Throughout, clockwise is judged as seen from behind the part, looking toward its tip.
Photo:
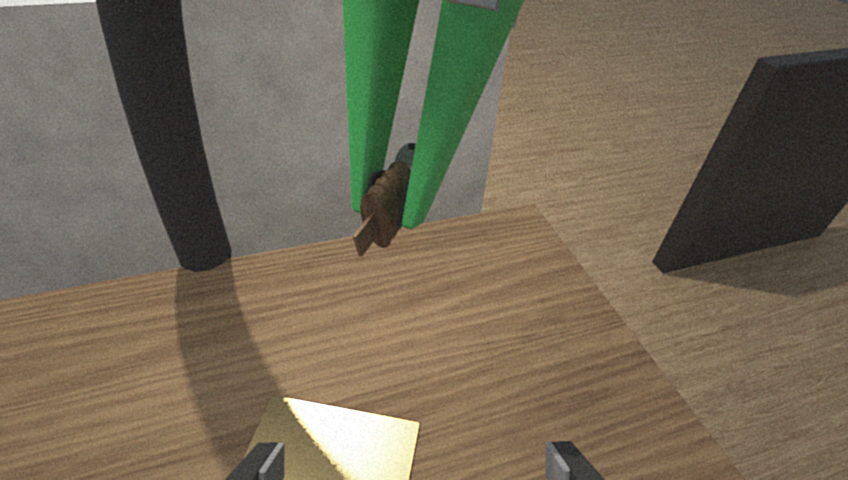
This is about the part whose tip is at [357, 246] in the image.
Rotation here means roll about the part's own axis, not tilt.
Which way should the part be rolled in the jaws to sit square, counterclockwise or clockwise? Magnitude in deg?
Counterclockwise, 11°
